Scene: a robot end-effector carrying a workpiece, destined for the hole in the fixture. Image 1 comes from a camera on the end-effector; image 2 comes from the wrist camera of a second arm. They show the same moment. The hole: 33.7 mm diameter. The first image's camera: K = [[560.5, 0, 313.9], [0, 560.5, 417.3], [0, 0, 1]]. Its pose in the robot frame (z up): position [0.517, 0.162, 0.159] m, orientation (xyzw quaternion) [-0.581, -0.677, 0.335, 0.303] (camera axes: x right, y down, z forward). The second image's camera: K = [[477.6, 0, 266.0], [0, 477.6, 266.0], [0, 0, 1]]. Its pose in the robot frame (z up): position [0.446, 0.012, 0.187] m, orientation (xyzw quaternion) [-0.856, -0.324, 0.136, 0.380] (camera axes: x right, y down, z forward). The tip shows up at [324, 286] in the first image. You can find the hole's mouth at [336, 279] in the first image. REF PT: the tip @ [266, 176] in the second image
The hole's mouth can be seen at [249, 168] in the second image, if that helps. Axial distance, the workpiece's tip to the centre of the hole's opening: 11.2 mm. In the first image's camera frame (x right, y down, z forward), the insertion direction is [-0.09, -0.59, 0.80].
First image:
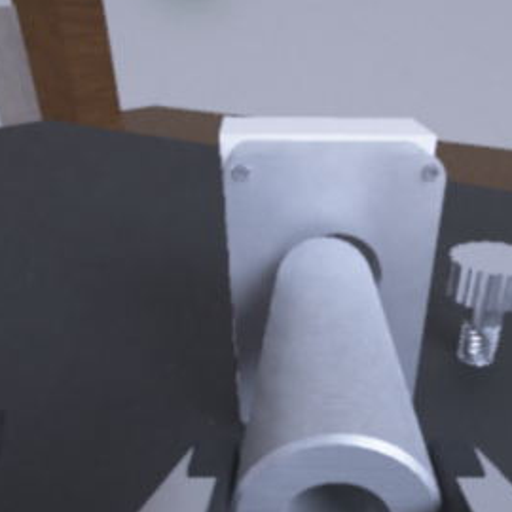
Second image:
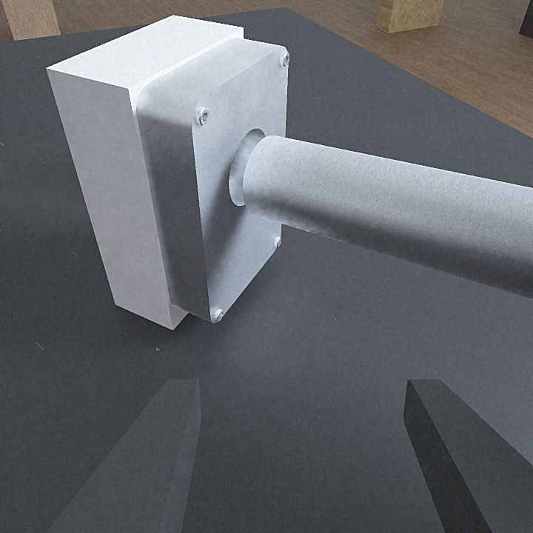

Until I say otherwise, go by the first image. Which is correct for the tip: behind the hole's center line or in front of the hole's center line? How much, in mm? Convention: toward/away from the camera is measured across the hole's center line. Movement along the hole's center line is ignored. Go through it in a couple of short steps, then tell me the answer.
The first image: tip at [324, 286], hole at [336, 279]
The second image: tip at [266, 176], hole at [249, 168]
Let g be the gap along the axis, d the offset away from the first image's camera, and s the offset to the right in the first image
s ≈ -4.7 mm
In the first image it looks 0.9 mm out along the axis: 0.4 g + 0.92 d + 0.03 s = 0.9
In the second image it looks 7.6 mm out along the axis: 0.91 g + 0.33 d + 0.26 s = 7.6
Solving: g = 11.0 mm, d = -3.7 mm
Answer: 3.7 mm in front

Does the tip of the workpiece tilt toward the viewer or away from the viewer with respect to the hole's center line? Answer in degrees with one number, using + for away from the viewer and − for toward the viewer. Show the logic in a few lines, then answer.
If it were straight, the workpiece would be seen about 24° from end-on
It's seen about 17° from end-on
Its tail end leans 24 - 17 = 7° toward the viewer, so its tip points away from the viewer
Answer: 7

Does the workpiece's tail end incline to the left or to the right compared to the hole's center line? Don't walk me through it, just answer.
Left
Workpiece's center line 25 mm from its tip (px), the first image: [325, 311]
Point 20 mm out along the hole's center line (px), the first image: [343, 303]
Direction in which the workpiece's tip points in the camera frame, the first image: [0.00, -0.51, 0.86]
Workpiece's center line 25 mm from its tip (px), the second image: [320, 190]
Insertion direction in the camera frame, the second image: [-0.89, -0.32, 0.34]
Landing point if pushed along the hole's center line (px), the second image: [242, 169]
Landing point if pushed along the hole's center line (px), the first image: [320, 274]

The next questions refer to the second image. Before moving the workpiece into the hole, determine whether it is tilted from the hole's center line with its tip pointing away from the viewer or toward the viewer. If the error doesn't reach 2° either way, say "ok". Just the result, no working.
Away

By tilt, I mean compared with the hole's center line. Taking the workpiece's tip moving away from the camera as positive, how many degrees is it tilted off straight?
8°
